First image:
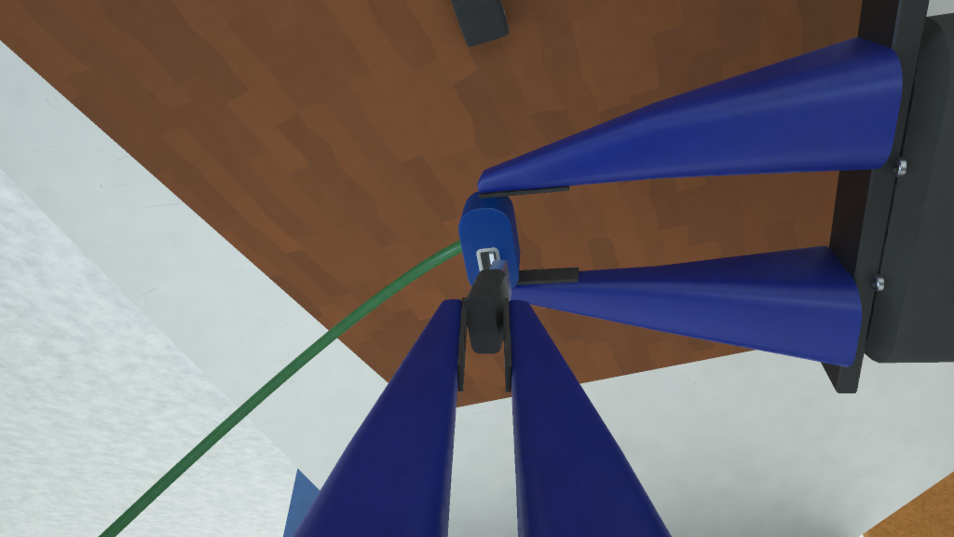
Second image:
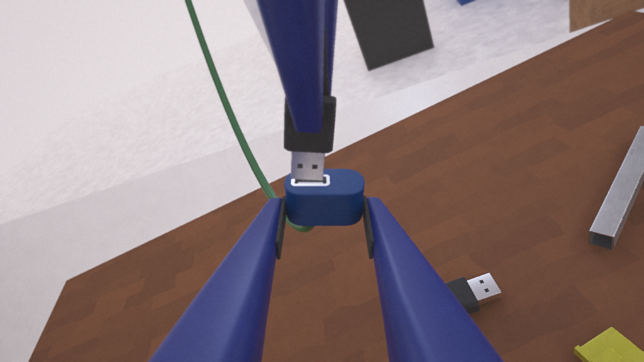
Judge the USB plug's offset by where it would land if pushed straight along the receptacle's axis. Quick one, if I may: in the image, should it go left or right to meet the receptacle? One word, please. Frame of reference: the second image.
right
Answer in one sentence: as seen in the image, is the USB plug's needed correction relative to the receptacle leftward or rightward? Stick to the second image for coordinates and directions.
Its needed correction is rightward.
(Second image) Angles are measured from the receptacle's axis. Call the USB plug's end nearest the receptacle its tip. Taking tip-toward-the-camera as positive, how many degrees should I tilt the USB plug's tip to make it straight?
-6 degrees
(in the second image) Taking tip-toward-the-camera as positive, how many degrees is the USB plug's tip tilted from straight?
6 degrees
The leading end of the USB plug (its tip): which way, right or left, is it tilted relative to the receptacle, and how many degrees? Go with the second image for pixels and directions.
Left, 4°
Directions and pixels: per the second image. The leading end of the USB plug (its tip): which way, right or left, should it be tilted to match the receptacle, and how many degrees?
Right, 4°
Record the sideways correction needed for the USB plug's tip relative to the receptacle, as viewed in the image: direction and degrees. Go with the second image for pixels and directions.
Right, 4°
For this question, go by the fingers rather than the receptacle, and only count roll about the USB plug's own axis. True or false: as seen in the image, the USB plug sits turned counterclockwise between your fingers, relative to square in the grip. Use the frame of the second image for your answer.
True
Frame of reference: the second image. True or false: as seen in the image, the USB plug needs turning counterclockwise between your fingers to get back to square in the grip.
False
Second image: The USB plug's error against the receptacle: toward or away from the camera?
Toward
